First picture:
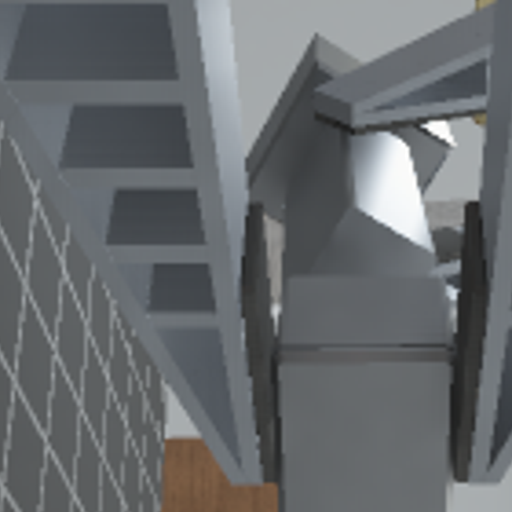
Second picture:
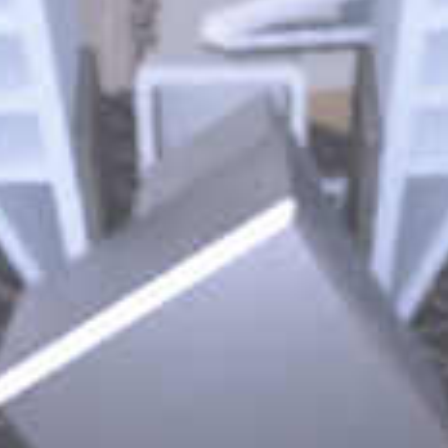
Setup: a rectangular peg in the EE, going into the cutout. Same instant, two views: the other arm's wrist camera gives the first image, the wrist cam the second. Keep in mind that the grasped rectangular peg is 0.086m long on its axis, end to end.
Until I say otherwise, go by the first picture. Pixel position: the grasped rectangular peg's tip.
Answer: (357, 291)
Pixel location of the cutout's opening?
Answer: (365, 373)
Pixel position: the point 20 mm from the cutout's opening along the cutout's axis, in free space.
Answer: (366, 314)
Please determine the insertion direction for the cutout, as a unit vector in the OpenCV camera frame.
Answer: [0.01, 0.54, -0.84]
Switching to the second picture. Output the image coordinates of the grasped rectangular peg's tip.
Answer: (232, 173)
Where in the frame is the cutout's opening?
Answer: (222, 132)
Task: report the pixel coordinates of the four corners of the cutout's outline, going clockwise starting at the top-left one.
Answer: (150, 82), (291, 81), (291, 180), (155, 183)
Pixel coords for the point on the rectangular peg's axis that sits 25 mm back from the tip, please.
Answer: (233, 225)
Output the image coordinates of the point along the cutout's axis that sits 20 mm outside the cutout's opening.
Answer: (221, 158)
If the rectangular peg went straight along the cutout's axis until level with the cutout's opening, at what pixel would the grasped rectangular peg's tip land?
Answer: (232, 140)
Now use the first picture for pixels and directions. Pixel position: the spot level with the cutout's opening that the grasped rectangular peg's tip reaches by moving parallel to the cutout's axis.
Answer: (355, 361)
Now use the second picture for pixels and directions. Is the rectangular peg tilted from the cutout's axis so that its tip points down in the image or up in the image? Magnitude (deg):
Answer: 2.7° up
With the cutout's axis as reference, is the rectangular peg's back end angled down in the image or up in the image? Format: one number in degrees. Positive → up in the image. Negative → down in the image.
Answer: -2.7
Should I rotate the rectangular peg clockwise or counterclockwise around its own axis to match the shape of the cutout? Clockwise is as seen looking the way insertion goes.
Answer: clockwise
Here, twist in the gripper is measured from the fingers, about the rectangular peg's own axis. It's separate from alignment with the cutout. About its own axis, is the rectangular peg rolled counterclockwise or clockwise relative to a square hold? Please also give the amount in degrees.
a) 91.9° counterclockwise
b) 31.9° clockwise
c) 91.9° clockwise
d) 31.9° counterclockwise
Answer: d
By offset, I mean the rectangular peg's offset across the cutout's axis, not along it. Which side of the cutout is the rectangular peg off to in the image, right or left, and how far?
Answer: Right, 1.7 mm
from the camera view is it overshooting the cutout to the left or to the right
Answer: to the right
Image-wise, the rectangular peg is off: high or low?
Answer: Low
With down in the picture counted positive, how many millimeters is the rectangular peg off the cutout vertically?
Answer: 1.3 mm
